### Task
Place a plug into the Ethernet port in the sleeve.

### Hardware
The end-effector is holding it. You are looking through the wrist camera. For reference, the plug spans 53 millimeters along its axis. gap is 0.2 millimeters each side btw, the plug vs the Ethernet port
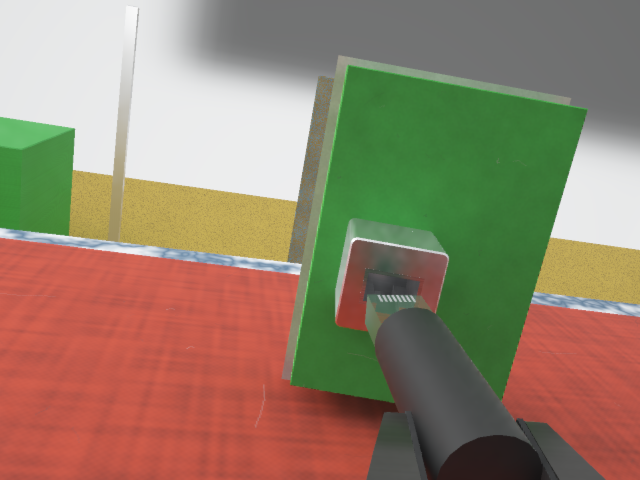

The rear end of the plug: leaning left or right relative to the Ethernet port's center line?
right
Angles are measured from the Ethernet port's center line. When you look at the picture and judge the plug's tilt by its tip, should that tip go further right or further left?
The tip should go further right.
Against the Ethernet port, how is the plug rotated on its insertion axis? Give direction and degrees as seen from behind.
Anticlockwise 7°
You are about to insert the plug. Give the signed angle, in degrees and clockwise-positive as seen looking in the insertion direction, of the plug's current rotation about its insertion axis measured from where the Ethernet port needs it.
-7°
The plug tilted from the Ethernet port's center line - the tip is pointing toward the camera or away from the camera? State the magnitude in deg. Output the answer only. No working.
4° toward
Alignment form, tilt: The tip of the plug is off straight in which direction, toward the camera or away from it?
The tip is off straight by 4° toward the camera.
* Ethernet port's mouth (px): (391, 291)
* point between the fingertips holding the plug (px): (461, 429)
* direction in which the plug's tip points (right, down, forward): [-0.10, -0.29, 0.95]
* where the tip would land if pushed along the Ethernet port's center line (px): (387, 290)
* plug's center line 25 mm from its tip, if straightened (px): (406, 364)
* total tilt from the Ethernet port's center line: 8°
